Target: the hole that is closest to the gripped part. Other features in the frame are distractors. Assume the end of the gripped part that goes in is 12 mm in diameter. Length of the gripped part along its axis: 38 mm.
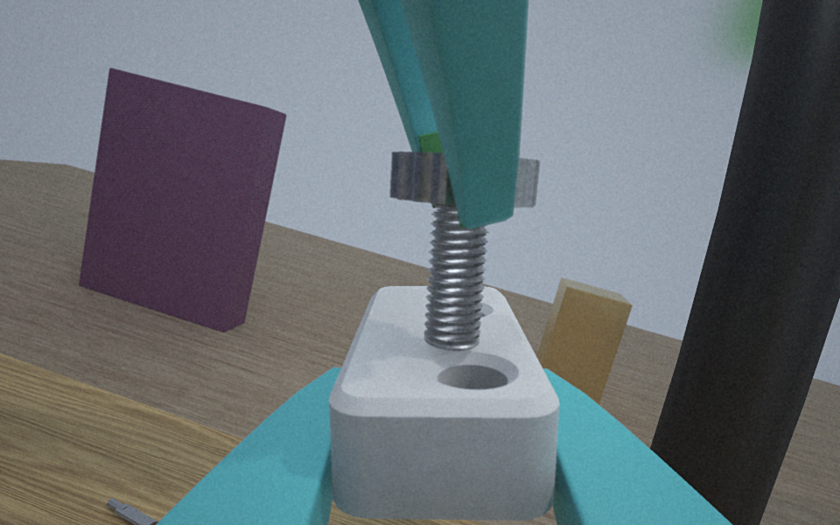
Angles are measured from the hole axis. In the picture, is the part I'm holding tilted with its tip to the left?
Yes
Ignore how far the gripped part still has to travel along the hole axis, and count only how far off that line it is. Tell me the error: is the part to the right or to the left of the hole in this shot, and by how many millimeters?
To the left, 4.3 millimeters
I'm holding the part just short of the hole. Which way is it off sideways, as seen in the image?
Left.
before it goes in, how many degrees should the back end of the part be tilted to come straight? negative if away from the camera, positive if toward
+2°
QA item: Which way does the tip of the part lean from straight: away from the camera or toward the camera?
The tip leans 2° toward the camera.
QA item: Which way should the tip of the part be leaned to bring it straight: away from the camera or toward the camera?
The tip should be leaned 2° away from the camera.
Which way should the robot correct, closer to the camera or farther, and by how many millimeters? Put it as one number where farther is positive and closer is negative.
-9.1 mm
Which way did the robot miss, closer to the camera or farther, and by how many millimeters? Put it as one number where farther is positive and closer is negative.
+9.1 mm
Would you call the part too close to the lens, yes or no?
No
